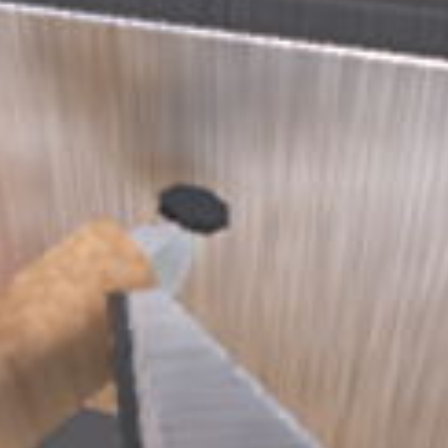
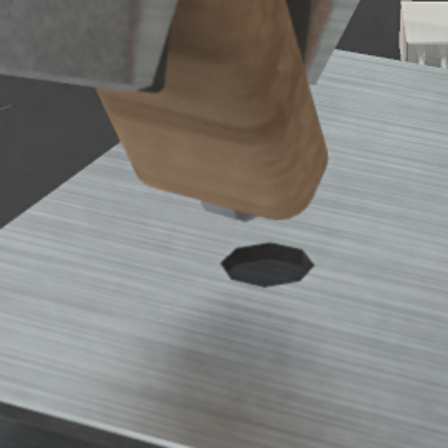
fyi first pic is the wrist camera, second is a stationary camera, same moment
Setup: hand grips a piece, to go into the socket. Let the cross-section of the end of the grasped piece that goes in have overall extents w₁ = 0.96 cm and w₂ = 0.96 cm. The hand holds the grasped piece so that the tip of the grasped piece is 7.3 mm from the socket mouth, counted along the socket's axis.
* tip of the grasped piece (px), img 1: [182, 238]
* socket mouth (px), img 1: [193, 209]
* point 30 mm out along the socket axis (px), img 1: [139, 396]
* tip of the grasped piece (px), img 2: [246, 202]
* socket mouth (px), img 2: [267, 264]
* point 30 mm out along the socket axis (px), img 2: [267, 21]
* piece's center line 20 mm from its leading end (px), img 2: [210, 107]
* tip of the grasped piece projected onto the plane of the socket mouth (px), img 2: [246, 258]
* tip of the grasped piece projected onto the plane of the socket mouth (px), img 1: [194, 197]

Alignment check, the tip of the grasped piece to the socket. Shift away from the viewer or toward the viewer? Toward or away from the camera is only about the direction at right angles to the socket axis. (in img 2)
toward

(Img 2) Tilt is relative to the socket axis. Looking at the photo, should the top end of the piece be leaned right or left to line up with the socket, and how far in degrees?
Right, 11°

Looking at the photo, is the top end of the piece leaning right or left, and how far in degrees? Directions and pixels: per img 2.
Left, 11°

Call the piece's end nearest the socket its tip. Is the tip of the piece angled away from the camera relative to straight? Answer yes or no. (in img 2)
yes

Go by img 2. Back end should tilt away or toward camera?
away

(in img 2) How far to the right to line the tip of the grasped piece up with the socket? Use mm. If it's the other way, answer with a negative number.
2.4

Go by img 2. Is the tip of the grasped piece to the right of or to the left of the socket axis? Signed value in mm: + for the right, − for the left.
-2.4
